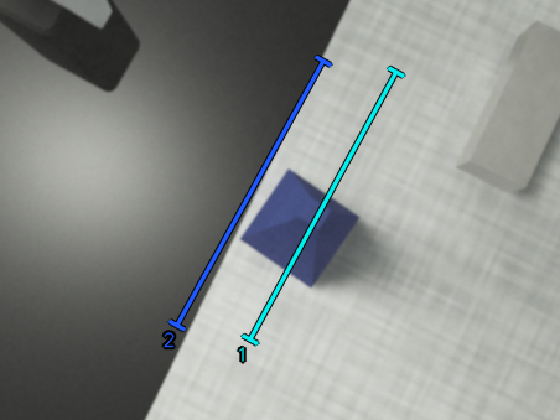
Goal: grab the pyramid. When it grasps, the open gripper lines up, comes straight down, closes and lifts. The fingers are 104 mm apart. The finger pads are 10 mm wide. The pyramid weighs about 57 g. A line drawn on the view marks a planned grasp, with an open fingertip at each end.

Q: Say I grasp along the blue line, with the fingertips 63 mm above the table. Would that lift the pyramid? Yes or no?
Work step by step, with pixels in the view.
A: Open fingertips: (177, 325) and (323, 61)
Way in: clear.
Between the pads: nothing. They close 8 mm to the side of it.
Answer: No
